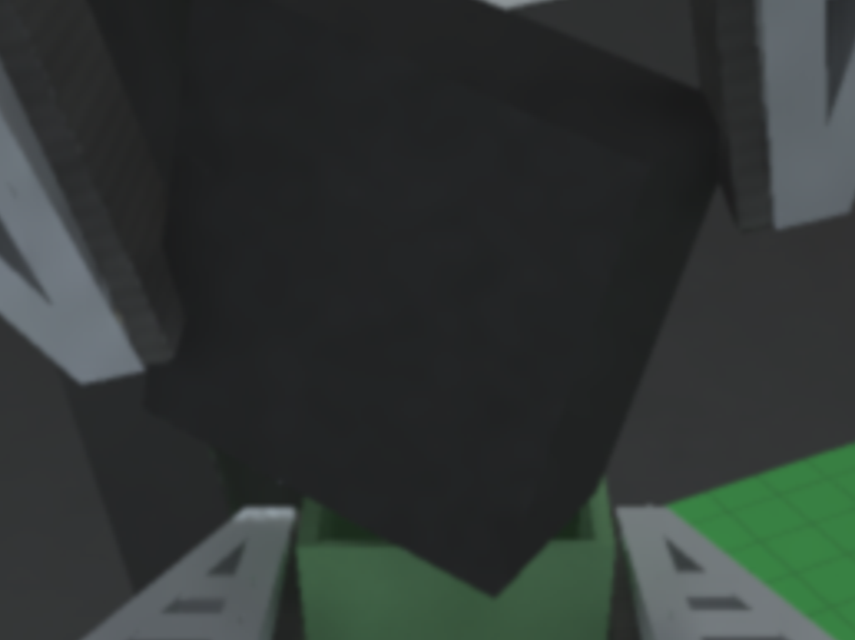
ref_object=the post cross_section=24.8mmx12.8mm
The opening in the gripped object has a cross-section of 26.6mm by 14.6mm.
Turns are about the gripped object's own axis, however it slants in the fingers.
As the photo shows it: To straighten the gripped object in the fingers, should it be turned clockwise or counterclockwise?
counterclockwise

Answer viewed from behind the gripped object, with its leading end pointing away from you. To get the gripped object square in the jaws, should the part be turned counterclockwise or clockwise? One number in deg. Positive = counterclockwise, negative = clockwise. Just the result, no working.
28

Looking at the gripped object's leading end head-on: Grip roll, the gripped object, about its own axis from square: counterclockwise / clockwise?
counterclockwise
